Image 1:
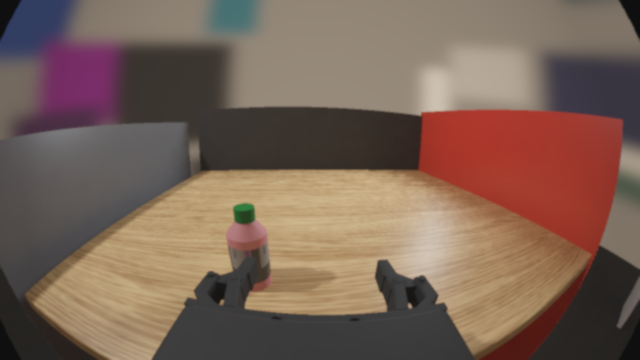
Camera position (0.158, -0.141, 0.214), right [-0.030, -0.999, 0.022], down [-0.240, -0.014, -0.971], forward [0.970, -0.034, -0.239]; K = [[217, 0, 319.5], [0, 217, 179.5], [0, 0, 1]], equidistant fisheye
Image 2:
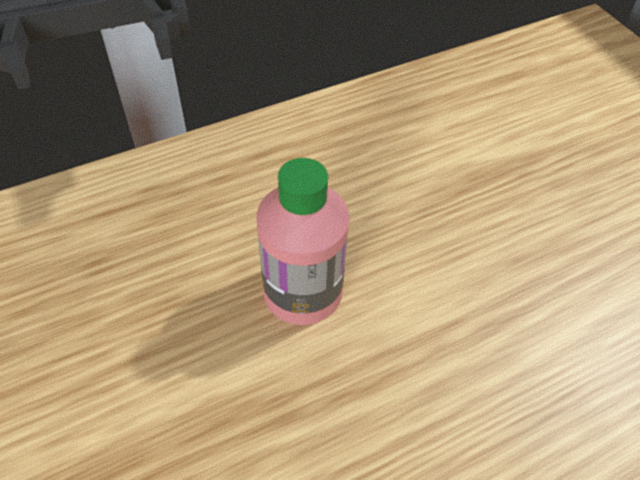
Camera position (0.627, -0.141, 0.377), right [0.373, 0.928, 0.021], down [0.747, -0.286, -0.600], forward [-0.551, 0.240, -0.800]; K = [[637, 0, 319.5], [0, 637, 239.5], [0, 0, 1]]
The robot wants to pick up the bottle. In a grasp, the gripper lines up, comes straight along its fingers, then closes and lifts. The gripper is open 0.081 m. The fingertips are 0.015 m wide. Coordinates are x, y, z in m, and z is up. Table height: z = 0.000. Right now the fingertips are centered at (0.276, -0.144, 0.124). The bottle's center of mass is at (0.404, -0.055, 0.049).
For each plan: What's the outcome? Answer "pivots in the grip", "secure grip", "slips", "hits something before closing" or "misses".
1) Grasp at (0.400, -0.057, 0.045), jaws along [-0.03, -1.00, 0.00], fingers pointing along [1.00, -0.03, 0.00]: secure grip
